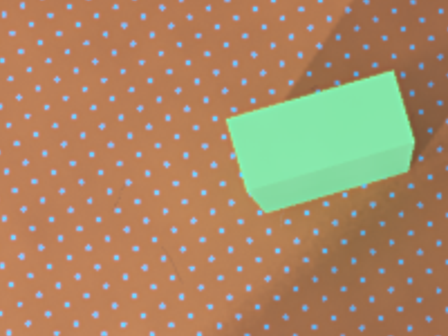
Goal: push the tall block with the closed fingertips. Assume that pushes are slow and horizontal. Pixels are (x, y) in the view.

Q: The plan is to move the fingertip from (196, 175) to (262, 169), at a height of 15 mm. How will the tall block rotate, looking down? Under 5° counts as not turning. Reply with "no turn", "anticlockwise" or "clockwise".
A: no turn
